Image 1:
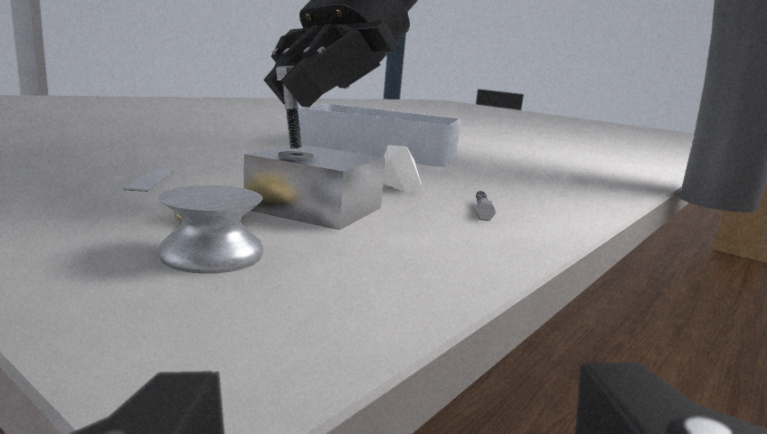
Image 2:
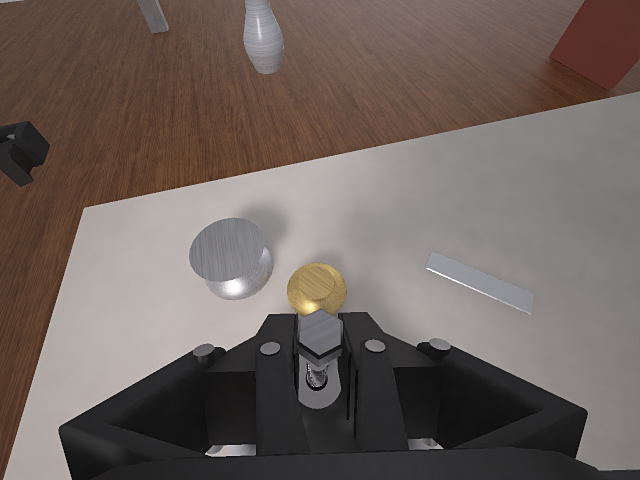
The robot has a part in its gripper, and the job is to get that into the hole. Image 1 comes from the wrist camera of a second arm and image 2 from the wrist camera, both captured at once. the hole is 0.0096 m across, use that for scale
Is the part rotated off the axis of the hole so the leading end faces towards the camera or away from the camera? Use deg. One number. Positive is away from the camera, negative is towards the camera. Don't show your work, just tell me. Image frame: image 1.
1
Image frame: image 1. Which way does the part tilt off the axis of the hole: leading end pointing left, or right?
Right
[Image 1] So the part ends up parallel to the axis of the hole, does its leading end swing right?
No
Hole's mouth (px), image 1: (296, 154)
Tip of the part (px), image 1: (296, 147)
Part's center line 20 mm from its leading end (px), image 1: (292, 115)
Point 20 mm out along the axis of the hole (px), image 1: (297, 121)
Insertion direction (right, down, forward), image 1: [-0.09, 0.95, 0.29]
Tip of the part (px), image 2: (316, 376)
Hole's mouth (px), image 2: (316, 378)
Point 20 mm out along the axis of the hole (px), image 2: (315, 372)
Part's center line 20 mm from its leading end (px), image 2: (317, 362)
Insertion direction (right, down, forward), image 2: [0.04, 0.54, 0.84]
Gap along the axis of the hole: 4.1 mm
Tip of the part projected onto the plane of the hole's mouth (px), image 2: (316, 377)
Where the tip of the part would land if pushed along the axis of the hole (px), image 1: (295, 154)
